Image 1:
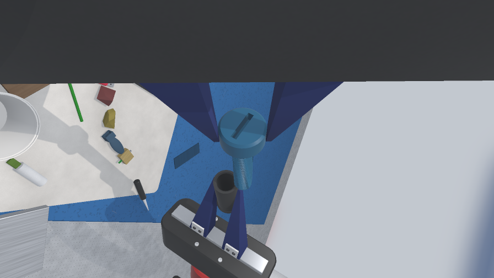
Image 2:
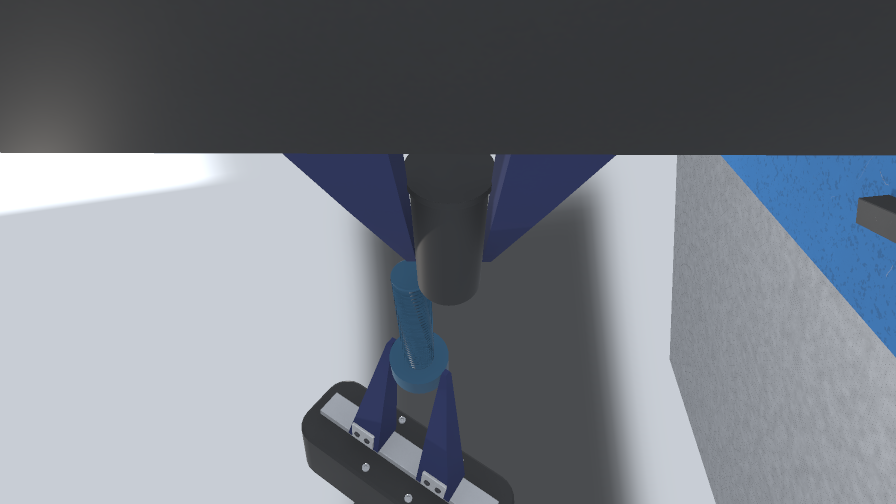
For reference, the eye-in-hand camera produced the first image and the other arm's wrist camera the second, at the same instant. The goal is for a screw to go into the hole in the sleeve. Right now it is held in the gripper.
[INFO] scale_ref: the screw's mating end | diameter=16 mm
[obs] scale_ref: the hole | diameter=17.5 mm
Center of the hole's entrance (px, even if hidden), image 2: (448, 278)
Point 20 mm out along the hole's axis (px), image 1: (224, 172)
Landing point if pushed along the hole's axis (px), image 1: (243, 184)
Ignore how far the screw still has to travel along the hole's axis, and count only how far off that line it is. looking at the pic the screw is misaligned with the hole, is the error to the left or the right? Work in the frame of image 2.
to the left
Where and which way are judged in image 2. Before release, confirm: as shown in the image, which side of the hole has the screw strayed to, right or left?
Left
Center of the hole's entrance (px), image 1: (225, 181)
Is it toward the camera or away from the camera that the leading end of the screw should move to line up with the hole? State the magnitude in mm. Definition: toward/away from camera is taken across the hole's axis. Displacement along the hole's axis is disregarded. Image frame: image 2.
6.7 mm toward
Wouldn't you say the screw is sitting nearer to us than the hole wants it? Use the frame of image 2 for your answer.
No
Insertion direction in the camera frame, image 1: [-0.01, 0.52, 0.85]
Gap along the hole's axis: 5.7 mm
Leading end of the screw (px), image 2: (410, 274)
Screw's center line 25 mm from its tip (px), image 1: (242, 170)
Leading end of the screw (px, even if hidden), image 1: (243, 182)
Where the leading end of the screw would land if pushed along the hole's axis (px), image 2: (409, 266)
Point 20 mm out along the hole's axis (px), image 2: (448, 305)
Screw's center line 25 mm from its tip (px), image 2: (413, 306)
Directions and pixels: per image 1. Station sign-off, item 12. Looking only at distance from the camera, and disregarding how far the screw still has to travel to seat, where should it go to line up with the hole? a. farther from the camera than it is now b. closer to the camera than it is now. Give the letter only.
a
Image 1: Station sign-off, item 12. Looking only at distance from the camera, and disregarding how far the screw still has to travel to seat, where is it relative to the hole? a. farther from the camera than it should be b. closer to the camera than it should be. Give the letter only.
b
